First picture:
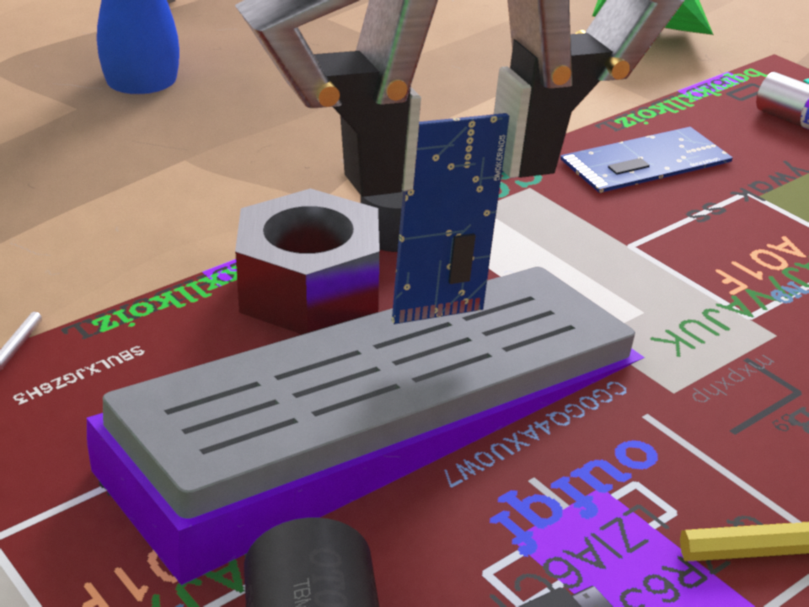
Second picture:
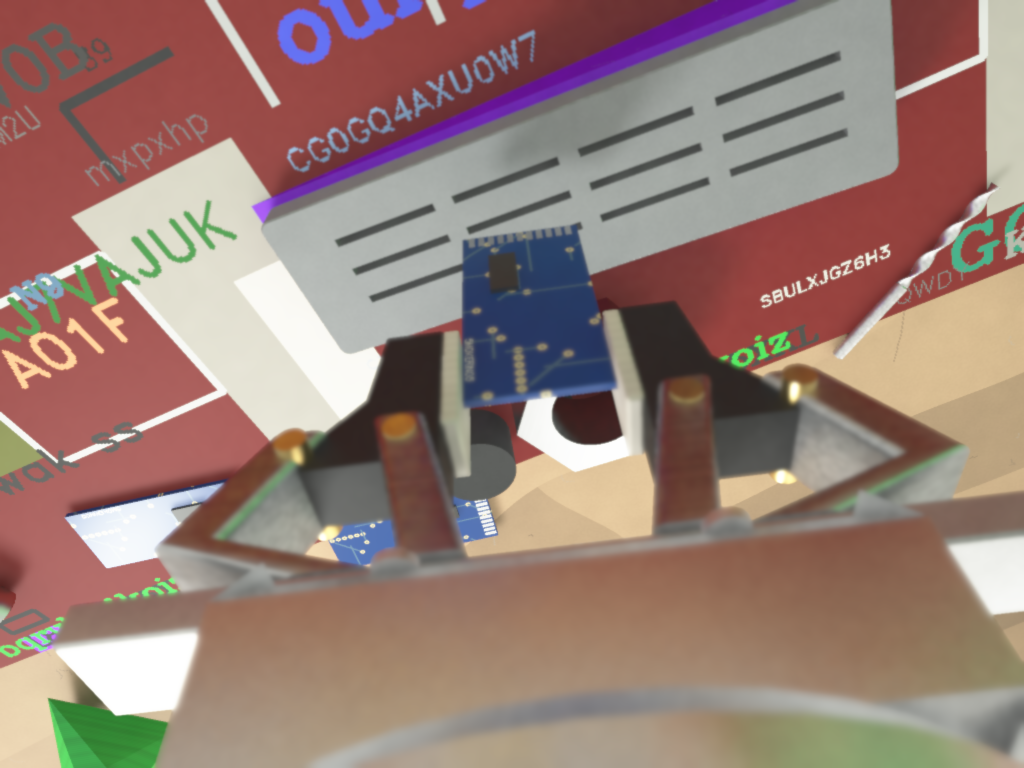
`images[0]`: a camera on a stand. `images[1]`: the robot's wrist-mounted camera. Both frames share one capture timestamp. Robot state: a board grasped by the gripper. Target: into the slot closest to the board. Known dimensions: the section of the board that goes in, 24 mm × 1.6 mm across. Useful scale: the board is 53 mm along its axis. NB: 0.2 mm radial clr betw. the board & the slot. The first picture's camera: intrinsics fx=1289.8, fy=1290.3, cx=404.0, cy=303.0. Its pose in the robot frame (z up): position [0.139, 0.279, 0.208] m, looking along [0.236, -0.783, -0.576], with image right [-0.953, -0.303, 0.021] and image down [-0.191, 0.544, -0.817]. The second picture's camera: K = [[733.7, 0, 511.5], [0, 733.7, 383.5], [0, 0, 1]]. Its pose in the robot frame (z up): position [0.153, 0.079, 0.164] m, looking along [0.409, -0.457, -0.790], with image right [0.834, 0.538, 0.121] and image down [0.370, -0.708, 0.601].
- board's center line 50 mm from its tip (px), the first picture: [459, 129]
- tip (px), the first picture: [437, 315]
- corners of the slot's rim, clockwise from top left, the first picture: [391, 361], [467, 336], [472, 340], [395, 365]
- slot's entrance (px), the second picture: [518, 212]

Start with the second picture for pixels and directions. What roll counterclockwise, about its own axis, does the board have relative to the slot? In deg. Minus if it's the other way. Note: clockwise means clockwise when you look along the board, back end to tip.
-14

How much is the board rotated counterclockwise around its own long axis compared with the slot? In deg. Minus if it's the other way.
-14

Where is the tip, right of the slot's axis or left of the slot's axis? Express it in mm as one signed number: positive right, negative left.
0.0
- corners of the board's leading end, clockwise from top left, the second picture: [462, 239], [576, 223], [576, 230], [463, 246]
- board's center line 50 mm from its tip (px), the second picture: [538, 384]
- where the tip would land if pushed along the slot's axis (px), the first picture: [432, 351]
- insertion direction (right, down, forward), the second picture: [-0.02, -0.64, 0.77]
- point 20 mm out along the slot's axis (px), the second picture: [520, 258]
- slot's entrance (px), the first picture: [432, 351]
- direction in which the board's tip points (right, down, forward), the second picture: [-0.05, -0.63, 0.78]

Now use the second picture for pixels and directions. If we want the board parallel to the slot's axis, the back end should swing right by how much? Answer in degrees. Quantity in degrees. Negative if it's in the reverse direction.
-2

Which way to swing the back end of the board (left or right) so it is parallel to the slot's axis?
left
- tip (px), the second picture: [519, 235]
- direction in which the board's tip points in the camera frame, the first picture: [-0.08, 0.84, 0.54]
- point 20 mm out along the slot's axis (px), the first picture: [442, 282]
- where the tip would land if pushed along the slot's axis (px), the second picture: [518, 212]

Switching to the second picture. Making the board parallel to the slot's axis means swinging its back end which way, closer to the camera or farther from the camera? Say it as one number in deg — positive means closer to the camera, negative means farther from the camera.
-1

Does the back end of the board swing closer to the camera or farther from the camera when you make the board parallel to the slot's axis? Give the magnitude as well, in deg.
farther, 1°

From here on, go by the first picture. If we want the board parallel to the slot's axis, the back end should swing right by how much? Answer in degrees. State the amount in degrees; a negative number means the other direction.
+2

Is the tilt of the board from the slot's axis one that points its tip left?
no
